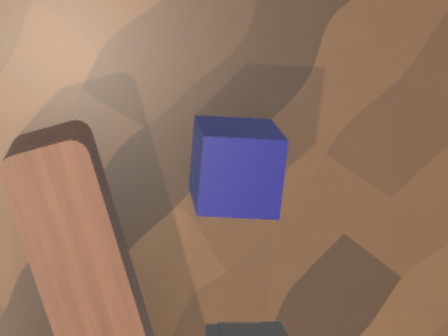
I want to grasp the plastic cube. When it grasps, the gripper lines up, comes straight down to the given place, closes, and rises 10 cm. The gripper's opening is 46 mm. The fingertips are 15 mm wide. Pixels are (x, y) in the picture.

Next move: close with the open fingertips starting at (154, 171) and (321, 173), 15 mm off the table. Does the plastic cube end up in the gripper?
Yes.
